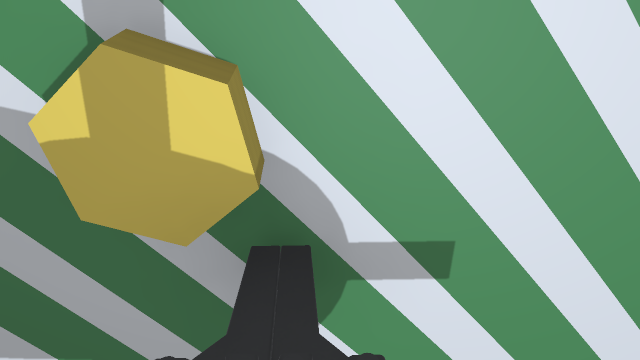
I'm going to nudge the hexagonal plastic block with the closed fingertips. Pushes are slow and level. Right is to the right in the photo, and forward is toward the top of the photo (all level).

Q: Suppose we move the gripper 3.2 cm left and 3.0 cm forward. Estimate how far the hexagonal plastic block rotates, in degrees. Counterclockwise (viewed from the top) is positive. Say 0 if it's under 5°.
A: -35

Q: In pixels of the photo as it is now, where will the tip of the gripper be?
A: [156, 187]

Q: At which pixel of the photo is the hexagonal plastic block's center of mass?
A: [158, 143]

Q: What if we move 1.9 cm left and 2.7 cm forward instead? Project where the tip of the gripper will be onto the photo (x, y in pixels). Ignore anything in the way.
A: [206, 198]

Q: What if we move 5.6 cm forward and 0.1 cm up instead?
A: [272, 94]
